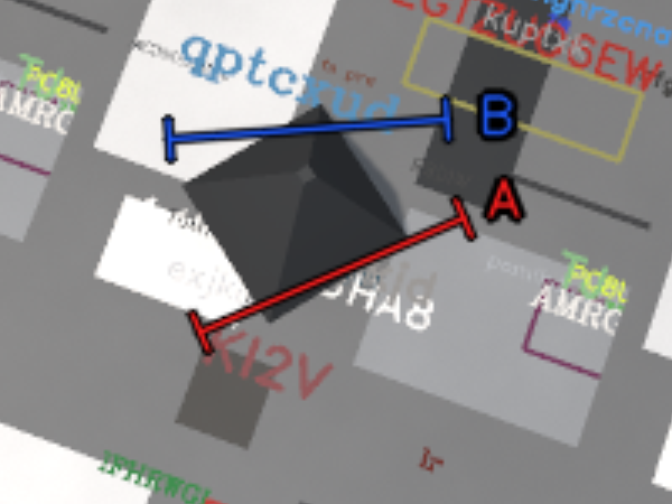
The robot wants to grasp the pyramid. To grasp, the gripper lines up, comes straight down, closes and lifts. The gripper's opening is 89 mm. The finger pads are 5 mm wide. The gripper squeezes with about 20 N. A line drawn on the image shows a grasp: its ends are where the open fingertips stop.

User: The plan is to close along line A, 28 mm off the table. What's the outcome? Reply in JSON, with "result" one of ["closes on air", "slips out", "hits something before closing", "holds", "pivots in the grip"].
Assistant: {"result": "closes on air"}
